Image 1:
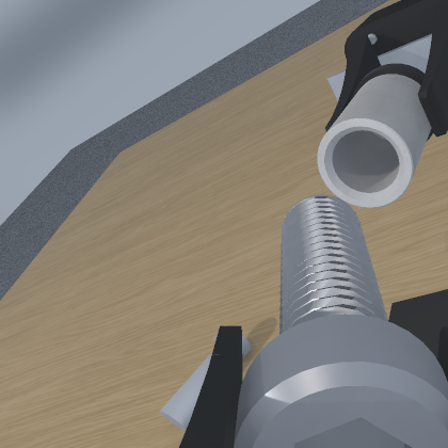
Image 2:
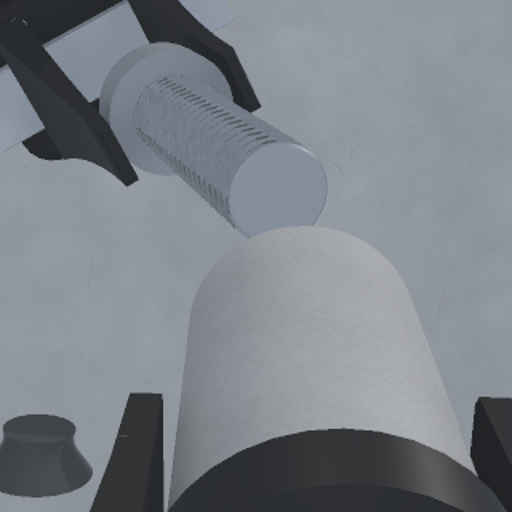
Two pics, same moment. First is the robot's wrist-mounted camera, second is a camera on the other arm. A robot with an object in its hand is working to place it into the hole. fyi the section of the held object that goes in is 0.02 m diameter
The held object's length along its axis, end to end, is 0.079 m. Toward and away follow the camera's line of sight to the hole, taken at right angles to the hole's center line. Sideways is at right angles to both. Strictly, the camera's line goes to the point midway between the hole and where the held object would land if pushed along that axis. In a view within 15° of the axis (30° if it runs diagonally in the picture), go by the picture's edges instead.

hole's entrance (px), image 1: (363, 164)
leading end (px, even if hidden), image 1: (321, 230)
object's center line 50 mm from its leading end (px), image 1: (336, 346)
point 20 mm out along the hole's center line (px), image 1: (347, 193)
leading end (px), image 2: (280, 195)
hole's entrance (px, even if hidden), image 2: (301, 329)
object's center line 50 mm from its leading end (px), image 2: (193, 129)
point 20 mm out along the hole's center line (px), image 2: (294, 268)
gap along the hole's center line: 46.3 mm
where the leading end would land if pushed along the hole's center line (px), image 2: (292, 312)
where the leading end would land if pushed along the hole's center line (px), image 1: (364, 156)
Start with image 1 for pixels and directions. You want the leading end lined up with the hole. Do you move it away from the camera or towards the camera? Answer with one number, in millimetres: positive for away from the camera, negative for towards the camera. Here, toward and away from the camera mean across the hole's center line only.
2.6
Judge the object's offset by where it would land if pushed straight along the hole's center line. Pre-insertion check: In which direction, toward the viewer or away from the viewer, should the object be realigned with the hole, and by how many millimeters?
Away from the viewer, 2.6 mm
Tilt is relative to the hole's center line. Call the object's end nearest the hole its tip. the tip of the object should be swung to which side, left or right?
right
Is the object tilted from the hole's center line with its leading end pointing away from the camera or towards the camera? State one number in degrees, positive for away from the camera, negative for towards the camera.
16
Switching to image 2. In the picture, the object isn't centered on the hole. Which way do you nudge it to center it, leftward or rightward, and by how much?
Rightward, 1.0 mm
